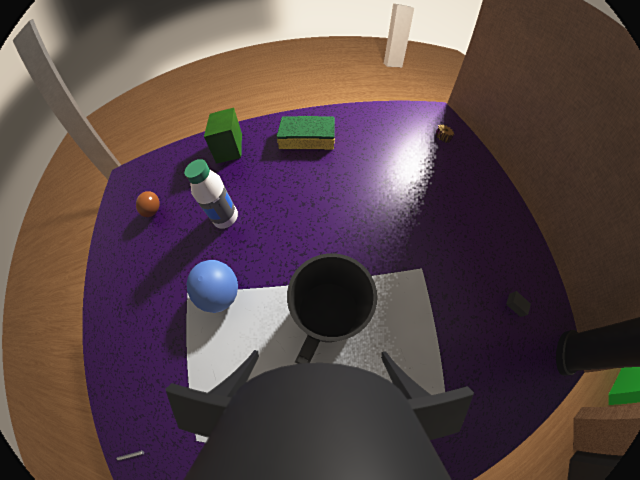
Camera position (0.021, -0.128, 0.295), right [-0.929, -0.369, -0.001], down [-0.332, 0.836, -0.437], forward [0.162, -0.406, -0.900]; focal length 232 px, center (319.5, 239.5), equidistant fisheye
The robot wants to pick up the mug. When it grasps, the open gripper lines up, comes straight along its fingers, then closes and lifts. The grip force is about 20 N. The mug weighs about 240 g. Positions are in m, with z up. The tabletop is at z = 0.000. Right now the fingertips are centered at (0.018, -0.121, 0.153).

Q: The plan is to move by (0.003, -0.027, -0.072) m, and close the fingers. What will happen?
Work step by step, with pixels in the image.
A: Open fingertips: (287, 323) and (368, 323)
Their height above the table: 0.081 m
Way in: clear.
The fingers overlap it by 0.021 m from their tips.
Width at the pads: 0.064 m
Once gripped, the pads press on it head-on.
Weight: about 240 g
Center of mass: (327, 311)
The pads can hold that.
Answer: It's held firmly, and lifts cleanly.

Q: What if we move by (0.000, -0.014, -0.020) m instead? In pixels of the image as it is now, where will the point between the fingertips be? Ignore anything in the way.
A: (327, 337)

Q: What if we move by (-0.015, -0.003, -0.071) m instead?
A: (337, 355)

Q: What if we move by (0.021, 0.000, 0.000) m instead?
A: (287, 343)

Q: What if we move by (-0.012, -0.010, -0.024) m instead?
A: (341, 348)
